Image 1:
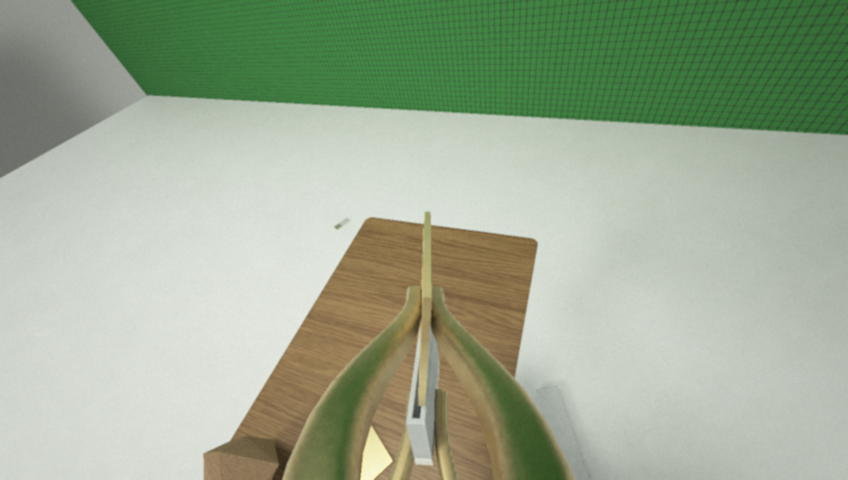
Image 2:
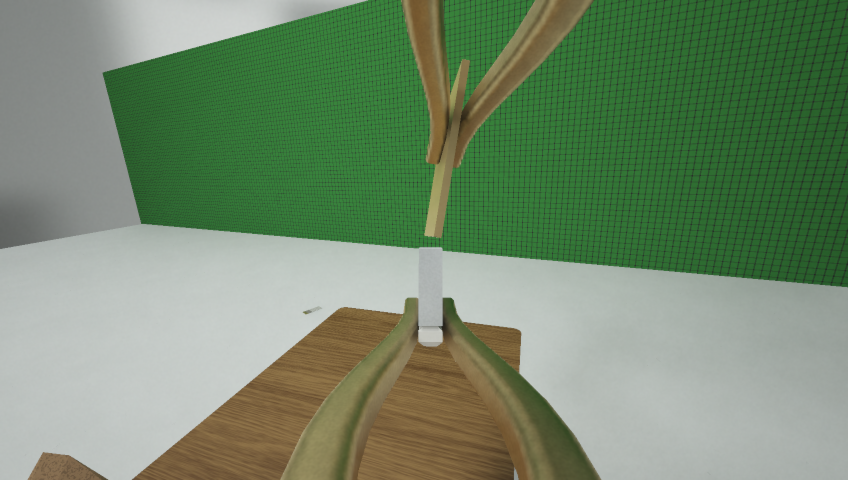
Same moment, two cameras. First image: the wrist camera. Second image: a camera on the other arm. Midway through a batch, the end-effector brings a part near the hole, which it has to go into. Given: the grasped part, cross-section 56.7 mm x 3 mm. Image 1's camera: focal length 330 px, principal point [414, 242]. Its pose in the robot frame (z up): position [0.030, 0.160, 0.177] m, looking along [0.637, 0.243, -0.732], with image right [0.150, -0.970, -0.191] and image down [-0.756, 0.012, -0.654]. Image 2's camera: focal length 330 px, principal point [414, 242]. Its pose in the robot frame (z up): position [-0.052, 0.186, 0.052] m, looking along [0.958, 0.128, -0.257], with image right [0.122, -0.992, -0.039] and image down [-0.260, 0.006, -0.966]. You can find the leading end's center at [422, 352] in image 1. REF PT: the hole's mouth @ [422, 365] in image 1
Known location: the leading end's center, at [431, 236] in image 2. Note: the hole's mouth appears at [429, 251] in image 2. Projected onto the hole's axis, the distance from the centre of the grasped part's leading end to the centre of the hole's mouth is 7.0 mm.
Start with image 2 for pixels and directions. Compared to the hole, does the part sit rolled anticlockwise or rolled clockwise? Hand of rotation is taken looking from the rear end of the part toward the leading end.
anticlockwise
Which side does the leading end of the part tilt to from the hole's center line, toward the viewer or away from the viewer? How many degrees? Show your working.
Leading end at [431, 236]
50 mm back along its center line: [448, 129]
If it were straight, that would be at [431, 131]
The difference has a component of 3.8 px toward the viewer
At about 0.88 px/mm, that's 3.8 / 0.88 = 4.3 mm
Its rear end leans asin(4.3 / 50) = 5° that way, so its leading end points away from the viewer
Answer: away, 5 degrees
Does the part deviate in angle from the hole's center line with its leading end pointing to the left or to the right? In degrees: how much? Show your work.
Leading end at [431, 236]
50 mm back along its center line: [448, 129]
If it were straight, that would be at [431, 131]
The difference has a component of 17.0 px to the right
At about 2.15 px/mm, that's 17.0 / 2.15 = 7.9 mm
Its rear end leans asin(7.9 / 50) = 9° that way, so its leading end points to the left
Answer: left, 9 degrees
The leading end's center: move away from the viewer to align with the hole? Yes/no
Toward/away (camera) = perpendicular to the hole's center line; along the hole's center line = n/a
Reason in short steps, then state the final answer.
Image 2: leading end at [431, 236], hole at [429, 251]
Image 1: leading end at [422, 352], hole at [422, 365]
Let g be the gap along the axis, d the offset away from image 2's camera, and s the offset to the right in image 2
s ≈ 0.7 mm
In image 2 it looks 6.9 mm out along the axis: 1.0 g - 0.05 d = 6.9
In image 1 it looks 6.2 mm out along the axis: 0.65 g + 0.73 d - 0.18 s = 6.2
Solving: g = 7.0 mm, d = 2.4 mm
Answer: no
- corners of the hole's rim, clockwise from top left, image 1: [423, 326], [429, 325], [420, 418], [412, 417]
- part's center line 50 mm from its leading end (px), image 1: [425, 279]
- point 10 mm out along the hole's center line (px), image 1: [419, 351]
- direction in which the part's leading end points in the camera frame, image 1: [-0.02, 0.82, 0.57]
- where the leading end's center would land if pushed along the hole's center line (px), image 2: [431, 251]
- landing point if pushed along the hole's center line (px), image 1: [424, 361]
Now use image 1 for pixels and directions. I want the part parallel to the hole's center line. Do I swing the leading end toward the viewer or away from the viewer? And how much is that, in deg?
toward, 7 degrees
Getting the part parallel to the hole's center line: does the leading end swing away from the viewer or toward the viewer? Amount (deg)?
toward, 7 degrees
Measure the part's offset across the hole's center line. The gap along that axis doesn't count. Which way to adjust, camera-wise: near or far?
Near.
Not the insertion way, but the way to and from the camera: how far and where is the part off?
2.2 mm too far from the camera
